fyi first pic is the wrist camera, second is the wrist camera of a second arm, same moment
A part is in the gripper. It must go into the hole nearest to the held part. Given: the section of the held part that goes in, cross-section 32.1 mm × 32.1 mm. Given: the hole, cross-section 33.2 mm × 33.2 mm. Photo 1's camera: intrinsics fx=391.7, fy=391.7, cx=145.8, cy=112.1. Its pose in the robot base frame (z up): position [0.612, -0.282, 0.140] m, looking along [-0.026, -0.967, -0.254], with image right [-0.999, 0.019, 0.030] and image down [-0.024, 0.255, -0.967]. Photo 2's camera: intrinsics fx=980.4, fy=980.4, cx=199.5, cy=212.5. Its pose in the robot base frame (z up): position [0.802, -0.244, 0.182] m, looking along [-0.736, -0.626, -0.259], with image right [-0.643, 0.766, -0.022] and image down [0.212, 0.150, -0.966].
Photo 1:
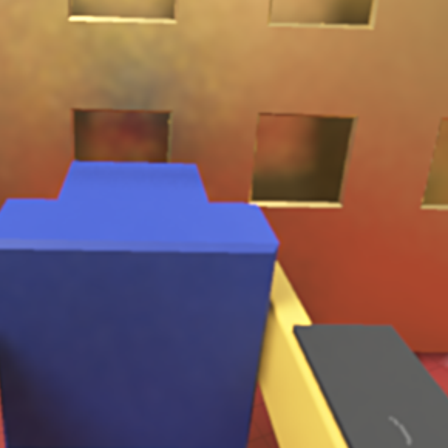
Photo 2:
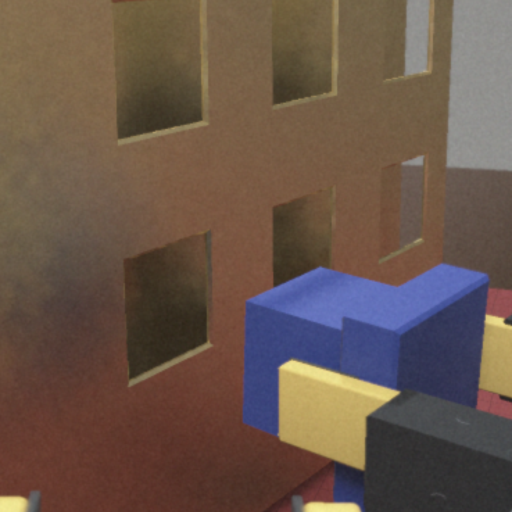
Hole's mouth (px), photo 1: (121, 157)
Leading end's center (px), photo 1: (132, 217)
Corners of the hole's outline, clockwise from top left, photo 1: (72, 111), (170, 113), (166, 201), (74, 199)
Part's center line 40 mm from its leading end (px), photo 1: (130, 341)
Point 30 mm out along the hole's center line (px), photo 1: (116, 197)
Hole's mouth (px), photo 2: (171, 305)
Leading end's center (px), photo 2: (282, 342)
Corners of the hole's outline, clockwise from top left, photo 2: (125, 262), (208, 232), (211, 343), (131, 382)
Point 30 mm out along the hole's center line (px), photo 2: (260, 330)
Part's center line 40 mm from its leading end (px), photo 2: (425, 389)
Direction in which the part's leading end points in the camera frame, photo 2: [-0.77, -0.19, 0.61]
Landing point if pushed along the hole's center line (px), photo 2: (183, 314)
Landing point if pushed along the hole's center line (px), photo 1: (134, 168)
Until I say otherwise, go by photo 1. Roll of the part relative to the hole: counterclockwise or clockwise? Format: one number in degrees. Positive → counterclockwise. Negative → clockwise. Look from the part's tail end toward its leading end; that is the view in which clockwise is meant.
0
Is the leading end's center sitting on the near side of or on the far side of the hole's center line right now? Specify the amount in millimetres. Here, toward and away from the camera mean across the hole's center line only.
Far side, 4 mm
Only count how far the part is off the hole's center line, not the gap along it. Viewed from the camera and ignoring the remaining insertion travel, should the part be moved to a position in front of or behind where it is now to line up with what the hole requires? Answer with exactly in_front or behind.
in_front
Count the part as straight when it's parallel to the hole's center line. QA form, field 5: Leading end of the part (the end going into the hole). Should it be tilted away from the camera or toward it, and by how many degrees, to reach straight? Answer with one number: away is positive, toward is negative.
2°
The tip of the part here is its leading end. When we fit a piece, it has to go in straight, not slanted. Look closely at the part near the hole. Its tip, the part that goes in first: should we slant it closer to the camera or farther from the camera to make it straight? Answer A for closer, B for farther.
B
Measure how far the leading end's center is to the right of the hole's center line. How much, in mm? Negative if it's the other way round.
5
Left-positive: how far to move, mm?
5 mm
